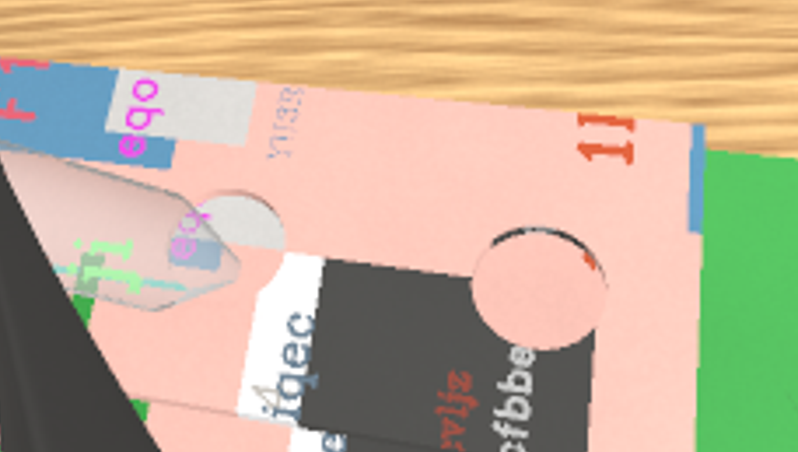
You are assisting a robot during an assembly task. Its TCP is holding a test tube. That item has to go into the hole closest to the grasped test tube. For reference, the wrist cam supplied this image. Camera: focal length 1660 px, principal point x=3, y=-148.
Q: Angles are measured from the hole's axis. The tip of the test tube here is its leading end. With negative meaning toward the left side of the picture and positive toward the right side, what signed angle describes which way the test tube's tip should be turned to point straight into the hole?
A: -32°
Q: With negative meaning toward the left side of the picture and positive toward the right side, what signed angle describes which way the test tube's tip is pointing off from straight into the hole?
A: +32°
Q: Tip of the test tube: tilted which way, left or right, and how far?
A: 32° to the right
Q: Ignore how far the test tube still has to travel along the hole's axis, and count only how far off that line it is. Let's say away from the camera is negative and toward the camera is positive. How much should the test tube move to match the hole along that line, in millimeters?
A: -3.6 mm
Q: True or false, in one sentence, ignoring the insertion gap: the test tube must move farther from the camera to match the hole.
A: True, it must move farther from the camera.
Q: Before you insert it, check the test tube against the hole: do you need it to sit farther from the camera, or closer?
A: Farther
